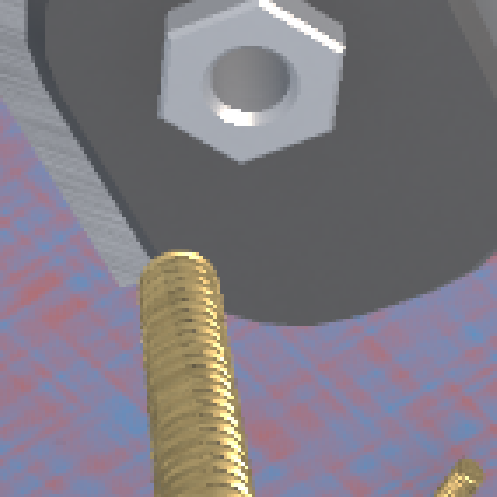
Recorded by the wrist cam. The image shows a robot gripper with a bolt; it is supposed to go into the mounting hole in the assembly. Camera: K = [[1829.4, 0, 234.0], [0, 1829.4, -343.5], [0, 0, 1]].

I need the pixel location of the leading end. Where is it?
[178, 285]
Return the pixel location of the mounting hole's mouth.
[250, 85]
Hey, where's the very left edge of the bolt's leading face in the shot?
[137, 286]
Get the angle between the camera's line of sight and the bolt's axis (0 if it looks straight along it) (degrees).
30°
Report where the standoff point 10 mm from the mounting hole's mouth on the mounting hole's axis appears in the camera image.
[252, 184]
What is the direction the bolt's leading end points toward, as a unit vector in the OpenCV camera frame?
[-0.10, -0.19, 0.98]
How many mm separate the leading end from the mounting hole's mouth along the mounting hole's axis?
18.5 mm
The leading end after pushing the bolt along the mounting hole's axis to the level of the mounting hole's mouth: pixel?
[185, 90]
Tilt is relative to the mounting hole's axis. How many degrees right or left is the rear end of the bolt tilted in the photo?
5° right.
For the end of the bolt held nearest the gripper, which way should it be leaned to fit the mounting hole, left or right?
left
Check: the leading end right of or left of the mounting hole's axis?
left
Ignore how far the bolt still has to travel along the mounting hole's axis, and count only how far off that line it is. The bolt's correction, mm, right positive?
4.4 mm
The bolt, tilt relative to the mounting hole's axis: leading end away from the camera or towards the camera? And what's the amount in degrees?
away, 13°
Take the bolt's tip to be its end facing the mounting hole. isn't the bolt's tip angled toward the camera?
no
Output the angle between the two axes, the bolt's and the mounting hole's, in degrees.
14°
